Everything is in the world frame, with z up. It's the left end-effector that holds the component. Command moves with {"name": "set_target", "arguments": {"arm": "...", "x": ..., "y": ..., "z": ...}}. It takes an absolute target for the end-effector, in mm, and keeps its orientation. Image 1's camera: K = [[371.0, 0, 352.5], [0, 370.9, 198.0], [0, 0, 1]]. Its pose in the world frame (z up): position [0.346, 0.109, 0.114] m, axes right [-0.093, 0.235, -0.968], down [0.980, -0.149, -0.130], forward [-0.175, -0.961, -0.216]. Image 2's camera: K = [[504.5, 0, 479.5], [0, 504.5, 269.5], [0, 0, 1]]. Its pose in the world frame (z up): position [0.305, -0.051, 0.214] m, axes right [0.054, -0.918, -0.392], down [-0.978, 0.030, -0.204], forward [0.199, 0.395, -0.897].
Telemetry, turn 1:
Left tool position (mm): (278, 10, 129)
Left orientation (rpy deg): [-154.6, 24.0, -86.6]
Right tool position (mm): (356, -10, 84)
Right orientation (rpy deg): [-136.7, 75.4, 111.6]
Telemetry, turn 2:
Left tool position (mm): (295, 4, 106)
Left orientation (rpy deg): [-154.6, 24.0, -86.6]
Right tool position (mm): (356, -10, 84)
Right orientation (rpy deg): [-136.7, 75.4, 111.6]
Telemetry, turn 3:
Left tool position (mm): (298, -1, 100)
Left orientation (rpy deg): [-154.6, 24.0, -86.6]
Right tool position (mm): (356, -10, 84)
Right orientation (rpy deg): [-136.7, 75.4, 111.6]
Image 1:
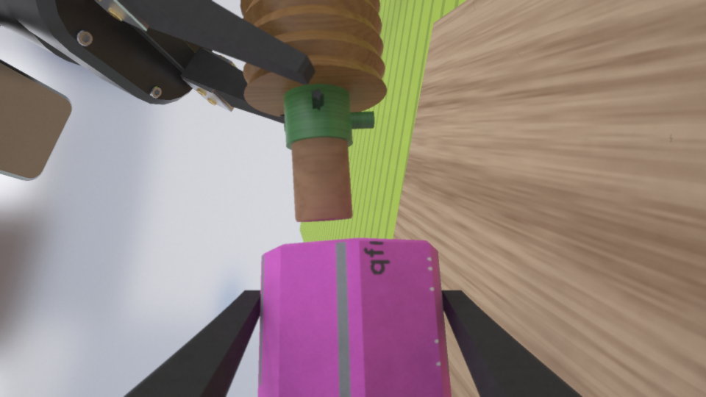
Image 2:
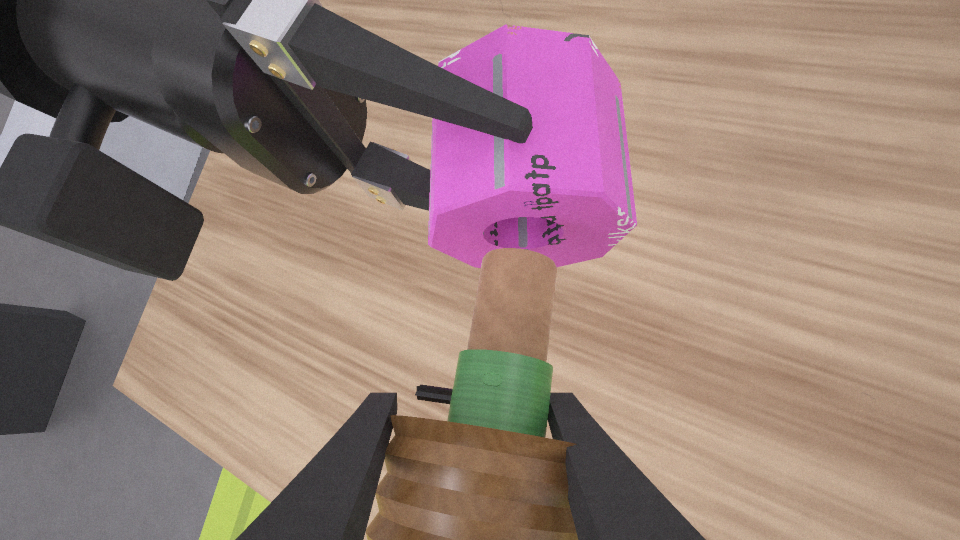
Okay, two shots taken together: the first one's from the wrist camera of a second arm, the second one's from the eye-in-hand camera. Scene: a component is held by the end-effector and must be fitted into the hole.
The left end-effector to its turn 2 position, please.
{"name": "set_target", "arguments": {"arm": "left", "x": 295, "y": 4, "z": 106}}

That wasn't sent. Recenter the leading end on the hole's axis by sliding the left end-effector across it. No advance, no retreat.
{"name": "set_target", "arguments": {"arm": "left", "x": 297, "y": 0, "z": 94}}
